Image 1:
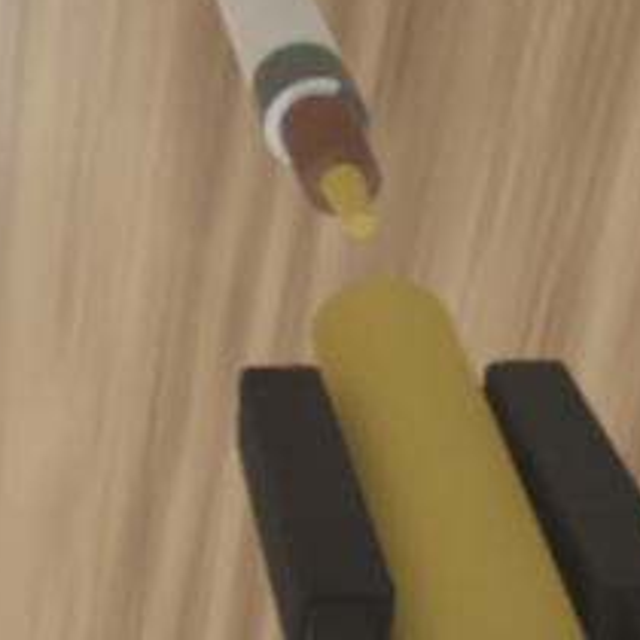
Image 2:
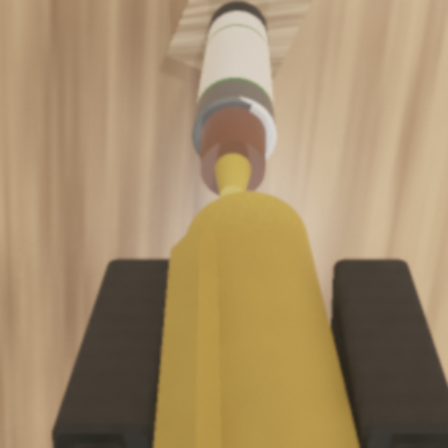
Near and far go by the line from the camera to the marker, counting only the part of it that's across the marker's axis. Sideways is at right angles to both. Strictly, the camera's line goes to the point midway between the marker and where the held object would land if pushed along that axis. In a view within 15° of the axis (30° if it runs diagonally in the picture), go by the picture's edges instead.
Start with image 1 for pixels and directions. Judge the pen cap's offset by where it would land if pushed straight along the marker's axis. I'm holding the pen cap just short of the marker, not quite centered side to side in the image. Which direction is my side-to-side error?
Leftward.
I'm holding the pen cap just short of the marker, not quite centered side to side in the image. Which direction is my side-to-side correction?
Rightward.
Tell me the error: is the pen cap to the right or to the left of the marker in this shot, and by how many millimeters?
To the left, 2 millimeters
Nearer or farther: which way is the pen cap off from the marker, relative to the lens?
Farther
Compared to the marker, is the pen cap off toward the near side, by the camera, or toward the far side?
Toward the far side, 1 mm.
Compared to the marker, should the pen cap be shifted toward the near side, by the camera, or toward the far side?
Toward the near side, 1 mm.
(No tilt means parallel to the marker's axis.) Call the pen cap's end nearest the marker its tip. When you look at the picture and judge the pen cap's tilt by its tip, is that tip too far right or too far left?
The tip is too far right.
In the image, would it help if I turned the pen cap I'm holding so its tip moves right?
No
